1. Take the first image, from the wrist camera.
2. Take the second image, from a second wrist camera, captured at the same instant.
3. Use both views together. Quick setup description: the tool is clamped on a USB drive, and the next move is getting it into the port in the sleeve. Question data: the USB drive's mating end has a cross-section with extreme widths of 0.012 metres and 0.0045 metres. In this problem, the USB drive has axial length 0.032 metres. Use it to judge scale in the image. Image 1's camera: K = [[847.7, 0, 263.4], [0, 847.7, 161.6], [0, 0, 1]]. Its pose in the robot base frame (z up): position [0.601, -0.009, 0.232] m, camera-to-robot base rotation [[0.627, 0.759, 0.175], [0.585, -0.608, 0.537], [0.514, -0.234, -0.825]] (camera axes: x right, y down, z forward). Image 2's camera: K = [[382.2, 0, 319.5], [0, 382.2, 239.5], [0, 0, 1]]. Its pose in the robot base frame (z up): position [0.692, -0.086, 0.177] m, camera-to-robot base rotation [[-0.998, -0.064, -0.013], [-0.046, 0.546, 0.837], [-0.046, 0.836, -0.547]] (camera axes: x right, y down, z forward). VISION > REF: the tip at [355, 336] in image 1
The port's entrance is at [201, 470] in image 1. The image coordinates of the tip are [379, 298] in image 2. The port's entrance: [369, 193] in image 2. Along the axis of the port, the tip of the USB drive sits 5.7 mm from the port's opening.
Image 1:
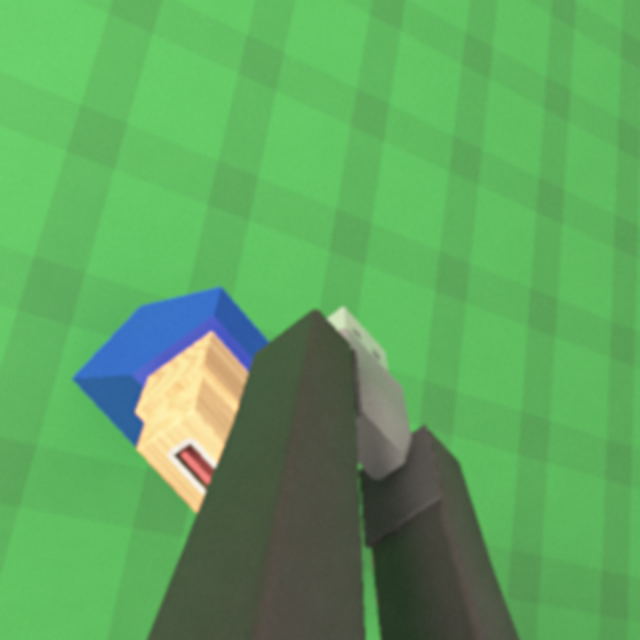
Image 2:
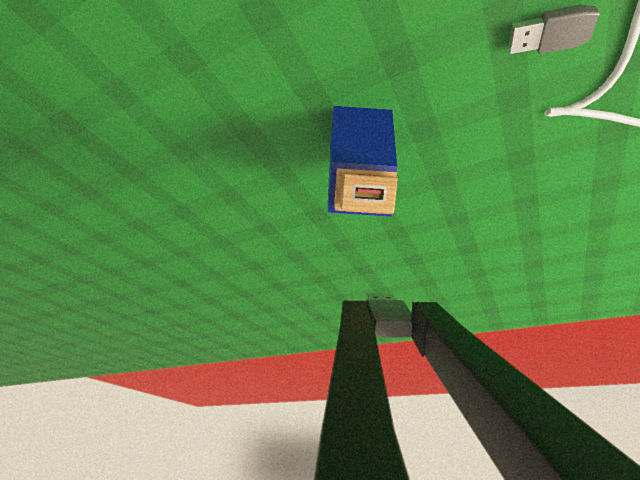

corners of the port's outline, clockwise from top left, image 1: [172, 454], [190, 442], [229, 485], [211, 497]
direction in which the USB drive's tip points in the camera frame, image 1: [0.06, -0.27, 0.96]
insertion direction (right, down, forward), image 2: [0.00, -0.19, 0.98]
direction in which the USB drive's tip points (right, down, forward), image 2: [0.00, -0.19, 0.98]
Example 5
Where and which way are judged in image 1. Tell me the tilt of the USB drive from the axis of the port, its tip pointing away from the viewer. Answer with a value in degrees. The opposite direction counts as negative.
0
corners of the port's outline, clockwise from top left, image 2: [355, 187], [384, 188], [383, 200], [354, 198]
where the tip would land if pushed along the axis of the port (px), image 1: [354, 321]
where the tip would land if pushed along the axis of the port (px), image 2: [377, 293]
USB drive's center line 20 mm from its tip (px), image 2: [387, 315]
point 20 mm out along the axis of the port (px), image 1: [186, 540]
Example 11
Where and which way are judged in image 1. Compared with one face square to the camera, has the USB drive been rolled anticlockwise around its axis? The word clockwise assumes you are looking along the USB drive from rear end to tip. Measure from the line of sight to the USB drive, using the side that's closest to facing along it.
yes
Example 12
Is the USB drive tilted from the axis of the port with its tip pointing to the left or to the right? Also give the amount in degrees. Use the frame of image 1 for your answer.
0°
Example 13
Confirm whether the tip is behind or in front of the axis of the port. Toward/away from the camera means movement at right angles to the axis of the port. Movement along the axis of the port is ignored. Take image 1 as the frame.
in front
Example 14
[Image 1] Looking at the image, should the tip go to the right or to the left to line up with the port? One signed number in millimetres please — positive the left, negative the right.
26.8
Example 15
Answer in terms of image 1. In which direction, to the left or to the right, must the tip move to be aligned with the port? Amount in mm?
26.8 mm left
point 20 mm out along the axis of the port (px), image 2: [376, 197]
